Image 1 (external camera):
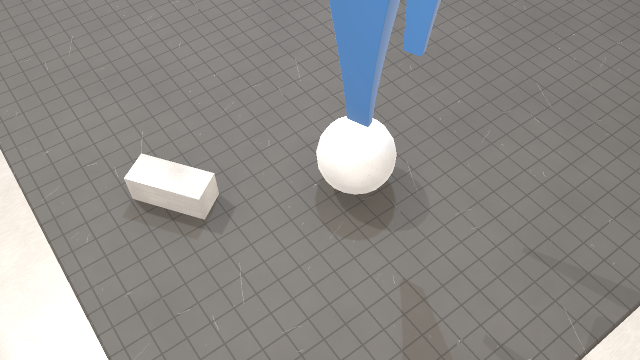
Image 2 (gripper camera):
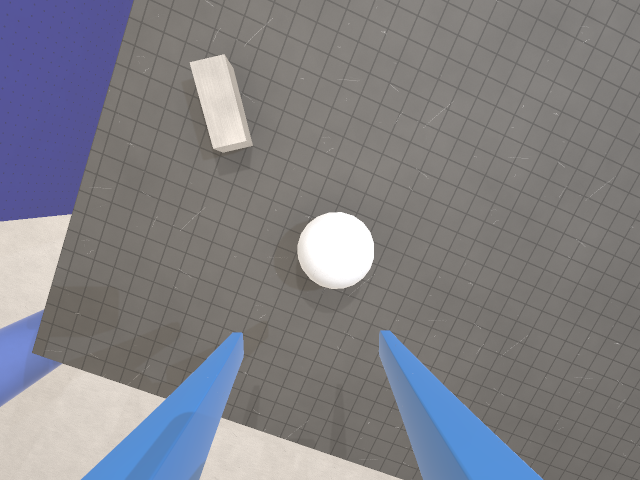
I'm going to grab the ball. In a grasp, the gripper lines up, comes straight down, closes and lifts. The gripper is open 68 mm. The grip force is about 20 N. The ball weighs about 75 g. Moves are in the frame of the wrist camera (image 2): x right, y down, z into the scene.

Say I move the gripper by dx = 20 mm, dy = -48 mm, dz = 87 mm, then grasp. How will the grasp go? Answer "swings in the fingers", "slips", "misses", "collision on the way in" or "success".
success

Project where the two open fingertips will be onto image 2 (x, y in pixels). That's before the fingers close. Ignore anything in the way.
[296, 244] and [382, 243]

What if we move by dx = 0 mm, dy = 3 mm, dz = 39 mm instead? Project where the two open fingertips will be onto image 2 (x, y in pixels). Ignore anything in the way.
[259, 327] and [367, 326]

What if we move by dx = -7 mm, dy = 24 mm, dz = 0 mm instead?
[229, 391] and [365, 388]

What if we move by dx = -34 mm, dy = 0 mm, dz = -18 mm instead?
[156, 357] and [310, 354]

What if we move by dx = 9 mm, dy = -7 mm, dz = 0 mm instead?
[260, 329] and [396, 327]

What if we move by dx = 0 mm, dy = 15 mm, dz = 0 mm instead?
[243, 373] and [379, 371]

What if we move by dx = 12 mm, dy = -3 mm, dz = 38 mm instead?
[277, 318] and [385, 316]

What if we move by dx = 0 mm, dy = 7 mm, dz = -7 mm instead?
[239, 362] and [381, 360]

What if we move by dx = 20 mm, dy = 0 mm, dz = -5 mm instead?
[282, 347] and [422, 344]
